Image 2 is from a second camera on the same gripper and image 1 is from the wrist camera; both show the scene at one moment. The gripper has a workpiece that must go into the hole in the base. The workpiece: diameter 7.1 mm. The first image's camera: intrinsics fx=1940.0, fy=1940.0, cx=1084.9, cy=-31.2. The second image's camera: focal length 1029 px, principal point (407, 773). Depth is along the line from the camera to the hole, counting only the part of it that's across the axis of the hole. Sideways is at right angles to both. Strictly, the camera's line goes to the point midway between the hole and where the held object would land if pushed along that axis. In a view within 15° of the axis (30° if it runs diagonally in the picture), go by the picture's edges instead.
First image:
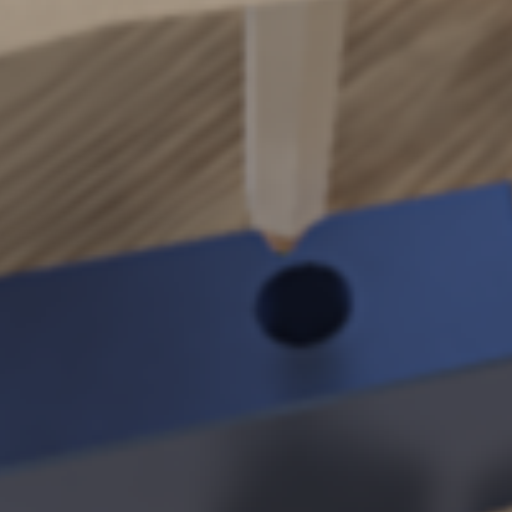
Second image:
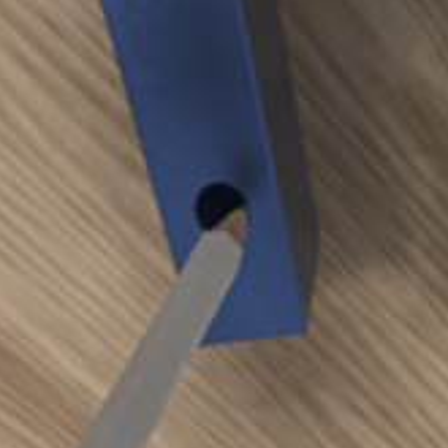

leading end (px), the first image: (282, 253)
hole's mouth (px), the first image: (304, 304)
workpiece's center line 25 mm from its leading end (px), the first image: (287, 170)
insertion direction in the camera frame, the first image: [-0.25, 0.55, 0.80]
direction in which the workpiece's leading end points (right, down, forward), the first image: [-0.36, 0.42, 0.83]
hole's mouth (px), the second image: (222, 212)
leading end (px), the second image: (246, 205)
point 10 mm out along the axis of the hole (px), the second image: (214, 234)
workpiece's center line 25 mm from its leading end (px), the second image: (204, 281)
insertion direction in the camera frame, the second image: [0.00, -0.73, 0.68]
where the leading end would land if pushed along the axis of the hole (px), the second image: (248, 200)
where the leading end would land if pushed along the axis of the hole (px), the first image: (284, 264)

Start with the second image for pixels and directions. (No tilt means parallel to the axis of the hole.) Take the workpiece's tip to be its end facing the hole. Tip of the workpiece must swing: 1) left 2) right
1

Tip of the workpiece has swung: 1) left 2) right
2

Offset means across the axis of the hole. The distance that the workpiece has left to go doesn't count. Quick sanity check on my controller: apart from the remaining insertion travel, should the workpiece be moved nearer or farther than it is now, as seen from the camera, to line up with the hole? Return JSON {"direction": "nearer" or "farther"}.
{"direction": "farther"}

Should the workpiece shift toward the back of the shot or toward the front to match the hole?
Toward the back

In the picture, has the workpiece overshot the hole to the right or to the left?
It has overshot to the right.

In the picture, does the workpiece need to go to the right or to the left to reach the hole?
It needs to go to the left.

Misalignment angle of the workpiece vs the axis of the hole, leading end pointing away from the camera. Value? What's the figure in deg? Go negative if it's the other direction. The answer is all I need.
-9

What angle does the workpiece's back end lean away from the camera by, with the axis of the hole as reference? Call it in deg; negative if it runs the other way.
9

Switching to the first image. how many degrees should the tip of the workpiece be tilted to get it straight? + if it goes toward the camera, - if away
+10°

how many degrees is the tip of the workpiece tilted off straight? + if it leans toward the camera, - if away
-10°
